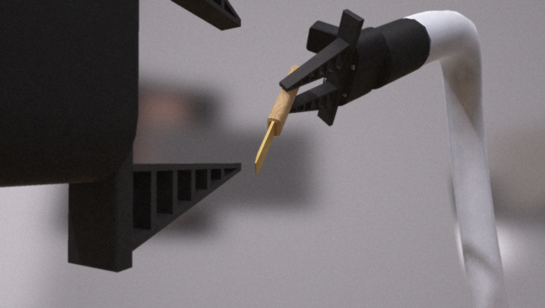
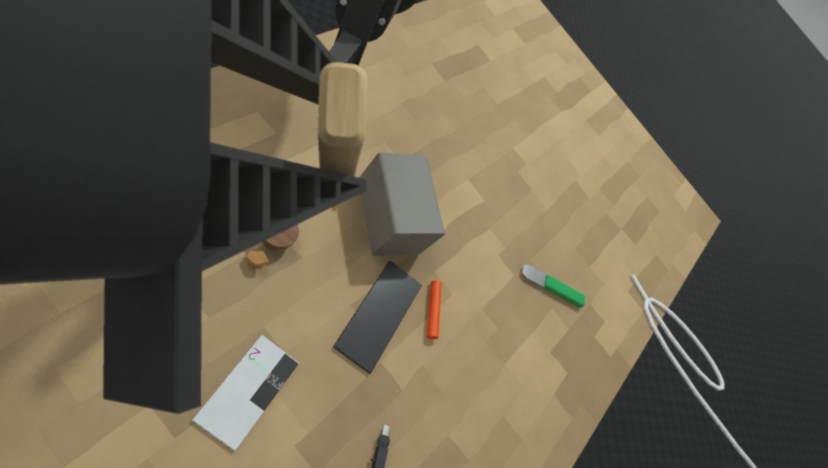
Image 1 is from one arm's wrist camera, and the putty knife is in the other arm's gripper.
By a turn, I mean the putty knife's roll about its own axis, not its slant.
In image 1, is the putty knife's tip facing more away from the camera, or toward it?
Toward
